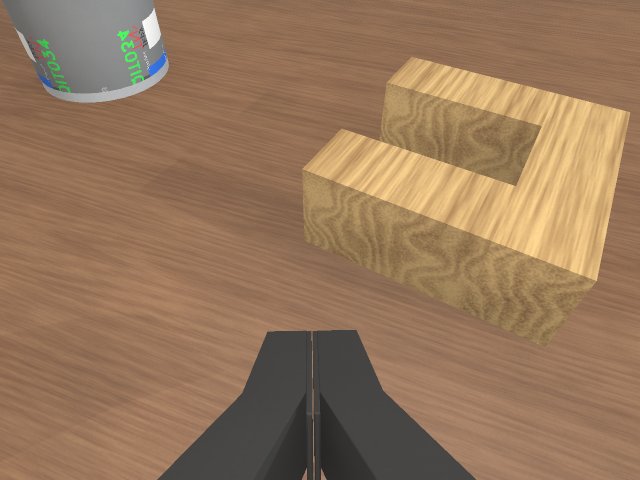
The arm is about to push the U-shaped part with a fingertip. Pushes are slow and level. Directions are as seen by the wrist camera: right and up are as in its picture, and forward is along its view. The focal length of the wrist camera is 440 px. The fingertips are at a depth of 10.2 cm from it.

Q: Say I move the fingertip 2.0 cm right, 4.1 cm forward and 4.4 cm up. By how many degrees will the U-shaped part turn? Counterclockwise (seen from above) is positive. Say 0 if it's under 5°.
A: -12
